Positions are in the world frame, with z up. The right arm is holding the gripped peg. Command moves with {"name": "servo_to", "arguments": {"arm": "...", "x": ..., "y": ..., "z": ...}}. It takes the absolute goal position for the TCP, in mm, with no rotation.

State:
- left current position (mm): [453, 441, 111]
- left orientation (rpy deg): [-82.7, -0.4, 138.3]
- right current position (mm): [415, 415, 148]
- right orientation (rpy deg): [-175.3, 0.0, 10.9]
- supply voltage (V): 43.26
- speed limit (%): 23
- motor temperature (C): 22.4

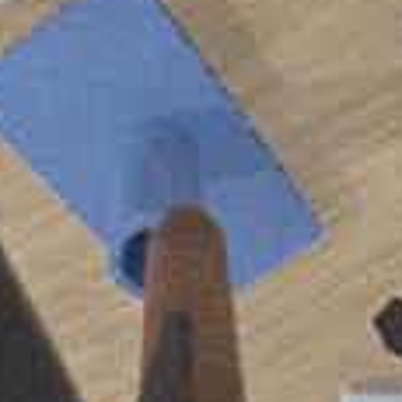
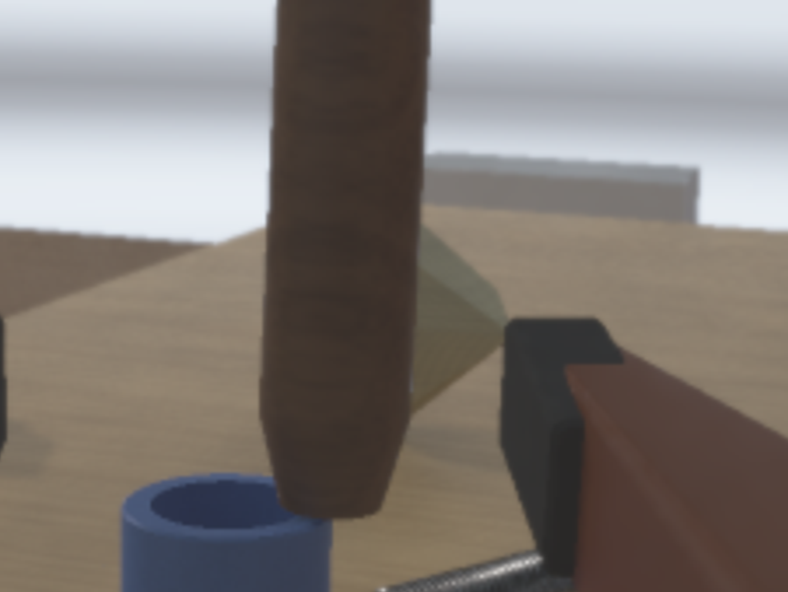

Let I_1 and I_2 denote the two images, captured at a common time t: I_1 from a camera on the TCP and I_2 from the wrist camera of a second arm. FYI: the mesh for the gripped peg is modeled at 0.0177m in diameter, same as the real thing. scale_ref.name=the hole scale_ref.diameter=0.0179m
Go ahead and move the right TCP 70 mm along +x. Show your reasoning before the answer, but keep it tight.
Now at [415, 415, 148]
Move by [70, 0, 0]
x: 415 + 70 = 485
y: 415 + 0 = 415
z: 148 + 0 = 148
Final answer: {"name": "servo_to", "arguments": {"arm": "right", "x": 485, "y": 415, "z": 148}}

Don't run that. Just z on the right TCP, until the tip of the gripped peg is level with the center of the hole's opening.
{"name": "servo_to", "arguments": {"arm": "right", "x": 415, "y": 415, "z": 148}}
